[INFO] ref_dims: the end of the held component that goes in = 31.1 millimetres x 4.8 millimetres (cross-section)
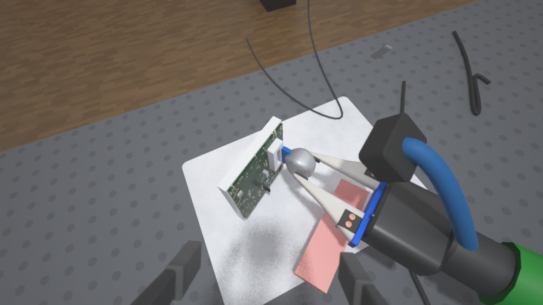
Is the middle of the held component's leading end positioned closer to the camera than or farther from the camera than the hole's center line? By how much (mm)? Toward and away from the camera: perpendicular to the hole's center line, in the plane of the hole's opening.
Hard to tell from this view: somewhere between 0.0 mm and 17.0 mm farther. I'd look again from closer, or from another side.
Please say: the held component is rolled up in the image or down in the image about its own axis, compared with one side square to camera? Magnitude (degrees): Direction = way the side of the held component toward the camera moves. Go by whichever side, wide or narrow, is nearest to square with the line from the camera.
25.1 deg up
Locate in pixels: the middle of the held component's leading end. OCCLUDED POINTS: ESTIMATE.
(282, 154)
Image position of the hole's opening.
(278, 157)
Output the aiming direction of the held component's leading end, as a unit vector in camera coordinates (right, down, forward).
[-0.84, -0.44, 0.31]
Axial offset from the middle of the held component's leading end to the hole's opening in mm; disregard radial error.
1.0 mm
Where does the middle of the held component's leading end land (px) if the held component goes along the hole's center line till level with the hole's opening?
(281, 153)
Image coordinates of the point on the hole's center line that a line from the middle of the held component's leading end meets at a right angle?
(279, 157)
